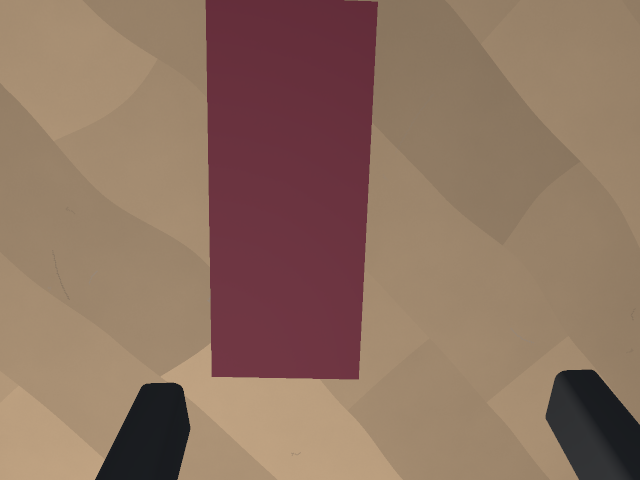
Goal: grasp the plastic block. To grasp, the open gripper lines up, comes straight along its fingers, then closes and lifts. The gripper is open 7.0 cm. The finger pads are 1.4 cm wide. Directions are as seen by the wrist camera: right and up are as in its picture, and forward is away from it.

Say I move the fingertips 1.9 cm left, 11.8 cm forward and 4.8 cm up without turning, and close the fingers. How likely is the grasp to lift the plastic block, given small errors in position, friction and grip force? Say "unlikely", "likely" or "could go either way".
could go either way

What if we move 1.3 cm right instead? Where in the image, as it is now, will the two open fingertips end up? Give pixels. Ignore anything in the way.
(256, 409) and (618, 397)

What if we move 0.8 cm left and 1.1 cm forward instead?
(163, 391) and (489, 381)

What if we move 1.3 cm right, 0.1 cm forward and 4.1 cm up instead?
(253, 196) and (613, 187)

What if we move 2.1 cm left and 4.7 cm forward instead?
(156, 354) and (403, 346)

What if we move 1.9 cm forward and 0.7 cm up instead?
(208, 350) and (513, 341)

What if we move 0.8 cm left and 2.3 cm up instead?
(143, 290) and (506, 279)
